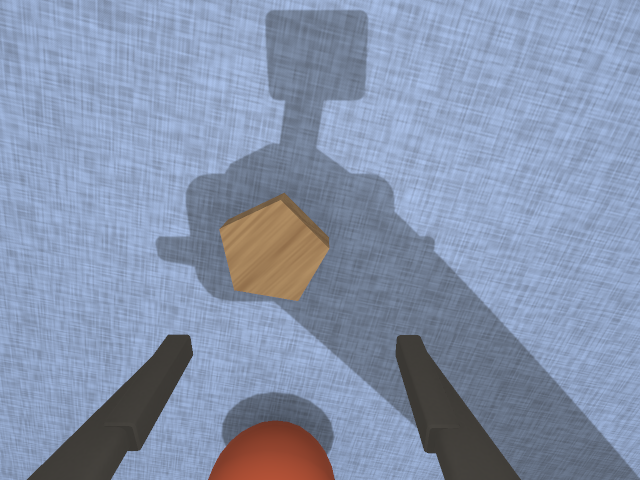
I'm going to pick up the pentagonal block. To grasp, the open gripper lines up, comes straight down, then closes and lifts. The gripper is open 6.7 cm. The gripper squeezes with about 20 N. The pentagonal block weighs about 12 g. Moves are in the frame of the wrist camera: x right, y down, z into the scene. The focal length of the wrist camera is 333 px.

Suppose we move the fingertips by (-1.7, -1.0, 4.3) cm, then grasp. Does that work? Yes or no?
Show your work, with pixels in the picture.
Open fingertips: (191, 293) and (337, 293)
Their height above the table: 1.1 cm
Way in: clear.
The fingers overlap it by 0.3 cm from their tips.
They meet a corner or a slope.
That's too steep for friction to hold.
Answer: No

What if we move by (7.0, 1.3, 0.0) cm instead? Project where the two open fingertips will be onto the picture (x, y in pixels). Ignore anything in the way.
(404, 383) and (609, 384)

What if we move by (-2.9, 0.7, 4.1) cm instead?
(163, 331) and (310, 332)

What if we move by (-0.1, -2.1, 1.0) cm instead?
(199, 279) and (386, 279)

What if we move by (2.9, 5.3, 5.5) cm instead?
(293, 416) and (429, 416)

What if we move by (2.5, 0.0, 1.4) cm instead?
(273, 333) and (454, 333)

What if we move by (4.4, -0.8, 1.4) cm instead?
(326, 312) and (507, 312)

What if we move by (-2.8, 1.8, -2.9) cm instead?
(30, 456) and (305, 458)
